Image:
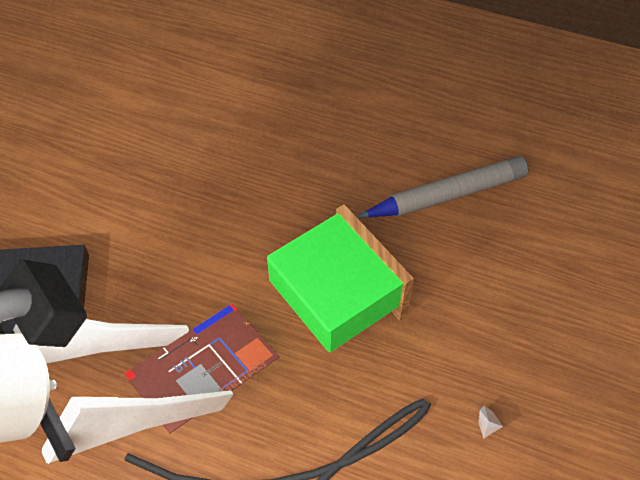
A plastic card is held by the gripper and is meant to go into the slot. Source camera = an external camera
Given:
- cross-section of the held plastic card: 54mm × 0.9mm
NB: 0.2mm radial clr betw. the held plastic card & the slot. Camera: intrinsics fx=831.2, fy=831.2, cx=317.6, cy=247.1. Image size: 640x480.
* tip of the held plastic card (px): (255, 329)
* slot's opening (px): (299, 310)
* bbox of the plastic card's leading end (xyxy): [233, 304, 278, 355]
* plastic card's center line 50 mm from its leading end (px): (193, 371)
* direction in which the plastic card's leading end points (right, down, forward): [0.78, -0.50, 0.38]
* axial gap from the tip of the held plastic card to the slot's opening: 34.2 mm
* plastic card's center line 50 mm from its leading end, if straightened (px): (191, 370)
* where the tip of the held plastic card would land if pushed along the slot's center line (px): (296, 303)

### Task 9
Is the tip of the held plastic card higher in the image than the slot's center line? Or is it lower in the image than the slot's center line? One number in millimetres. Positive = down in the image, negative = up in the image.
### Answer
-5.0

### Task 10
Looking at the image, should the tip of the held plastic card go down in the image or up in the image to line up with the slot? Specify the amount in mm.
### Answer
down, 5.0 mm

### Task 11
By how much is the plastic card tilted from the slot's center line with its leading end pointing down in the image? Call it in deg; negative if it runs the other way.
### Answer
-1

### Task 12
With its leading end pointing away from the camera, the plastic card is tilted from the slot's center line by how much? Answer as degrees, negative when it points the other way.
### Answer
+4

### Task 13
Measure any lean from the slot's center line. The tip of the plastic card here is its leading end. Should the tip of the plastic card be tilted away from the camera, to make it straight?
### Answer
No

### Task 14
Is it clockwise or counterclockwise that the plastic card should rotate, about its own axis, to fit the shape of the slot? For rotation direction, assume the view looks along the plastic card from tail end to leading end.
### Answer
clockwise

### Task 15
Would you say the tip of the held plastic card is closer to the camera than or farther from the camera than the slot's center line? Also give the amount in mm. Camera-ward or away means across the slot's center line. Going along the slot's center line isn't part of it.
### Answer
Can't tell exactly from this view: somewhere between 10.0 mm closer and 1.0 mm farther. I'd look again from closer, or from another side.
